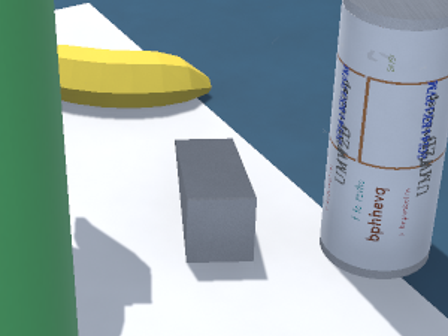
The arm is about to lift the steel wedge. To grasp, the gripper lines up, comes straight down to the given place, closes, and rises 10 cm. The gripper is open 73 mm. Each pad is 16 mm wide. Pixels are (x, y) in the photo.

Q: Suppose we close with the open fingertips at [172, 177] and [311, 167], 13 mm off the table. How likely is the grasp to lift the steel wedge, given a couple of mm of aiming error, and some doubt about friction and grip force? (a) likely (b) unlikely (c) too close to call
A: c
